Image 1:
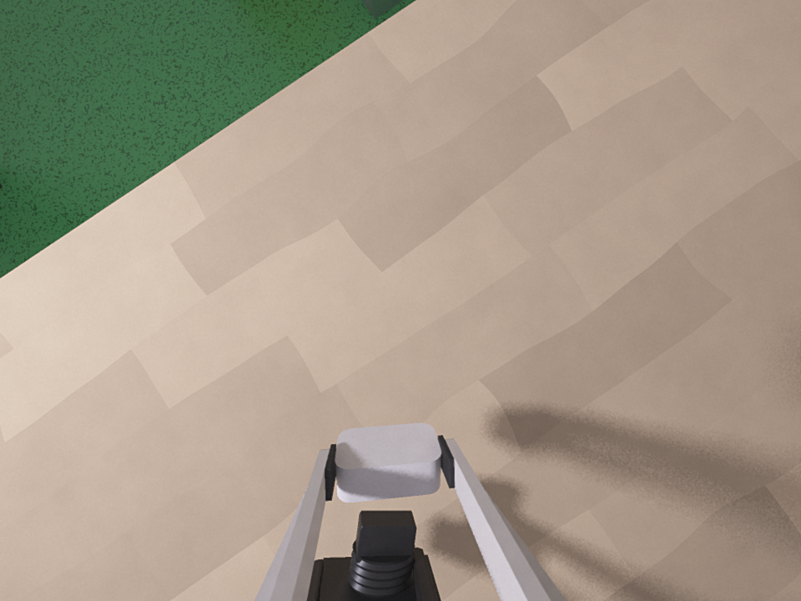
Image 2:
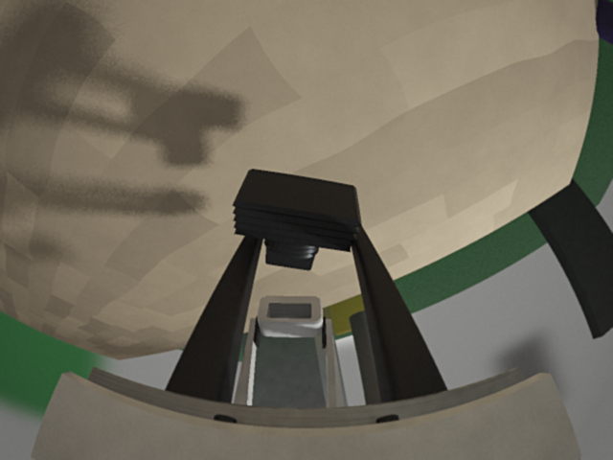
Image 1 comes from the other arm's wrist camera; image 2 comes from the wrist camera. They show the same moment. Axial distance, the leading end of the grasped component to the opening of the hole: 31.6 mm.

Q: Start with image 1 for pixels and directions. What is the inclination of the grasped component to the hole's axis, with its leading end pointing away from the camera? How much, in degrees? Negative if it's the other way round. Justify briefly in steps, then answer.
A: Leading end at x=387, y=518
30 mm back along its center line: x=379, y=580
If it were straight, that would be at x=388, y=567
The difference has a component of 14.4 px toward the camera
At about 2.27 px/mm, that's 14.4 / 2.27 = 6.3 mm
Its rear end leans asin(6.3 / 30) = 12° that way, so its leading end points away from the camera
Answer: +12

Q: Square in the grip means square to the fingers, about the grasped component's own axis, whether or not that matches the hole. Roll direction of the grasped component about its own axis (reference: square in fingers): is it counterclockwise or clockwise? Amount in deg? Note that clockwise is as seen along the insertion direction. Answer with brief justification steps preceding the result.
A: Across its leading end, its midline runs from x=361, y=518 to x=413, y=517
Square in the fingers, that would run from x=361, y=516 to x=414, y=519
So it's rolled about 4° clockwise
Answer: Clockwise, 4 deg

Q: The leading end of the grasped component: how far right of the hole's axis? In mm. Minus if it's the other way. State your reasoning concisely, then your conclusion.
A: Leading end at x=387, y=518, hole at x=389, y=480
Gap along the axis ≈ 31.6 mm
Pushed straight in, it lands at x=386, y=460
Its miss has a component of 2.5 px left
Scale that way ≈ 2.36 px/mm
Offset = 2.5 / 2.36 = 1.1 mm
Answer: -1.1

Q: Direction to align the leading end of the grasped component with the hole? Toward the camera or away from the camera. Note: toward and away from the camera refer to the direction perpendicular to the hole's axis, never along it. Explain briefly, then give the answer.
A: Image 1: leading end at x=387, y=518, hole at x=389, y=480
Image 2: leading end at x=288, y=260, hole at x=289, y=310
Let g be the gap along the axis, d the offset away from image 1's camera, and s the offset to the right in image 1
s ≈ -1.0 mm
In image 1 it looks 15.0 mm out along the axis: 0.72 g - 0.69 d = 15.0
In image 2 it looks 28.3 mm out along the axis: 0.62 g + 0.78 d + 0.04 s = 28.3
Solving: g = 31.6 mm, d = 11.2 mm
Answer: Toward

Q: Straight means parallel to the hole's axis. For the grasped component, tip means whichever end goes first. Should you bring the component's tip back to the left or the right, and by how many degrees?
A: The left, 8°

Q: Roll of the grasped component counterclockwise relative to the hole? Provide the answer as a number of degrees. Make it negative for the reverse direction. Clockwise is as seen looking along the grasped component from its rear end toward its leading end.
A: -3
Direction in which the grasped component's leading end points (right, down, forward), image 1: [0.13, -0.99, -0.02]
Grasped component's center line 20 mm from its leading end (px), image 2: x=293, y=236
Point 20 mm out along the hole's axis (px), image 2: x=287, y=288
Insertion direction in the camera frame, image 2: [0.00, 0.84, 0.55]
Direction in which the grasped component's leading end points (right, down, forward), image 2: [-0.16, 0.70, 0.70]
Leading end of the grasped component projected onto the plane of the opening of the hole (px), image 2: x=291, y=297

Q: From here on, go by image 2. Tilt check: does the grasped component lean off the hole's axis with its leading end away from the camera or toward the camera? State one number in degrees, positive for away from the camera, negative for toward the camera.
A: +13

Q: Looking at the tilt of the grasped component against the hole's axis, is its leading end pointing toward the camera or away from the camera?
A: Away
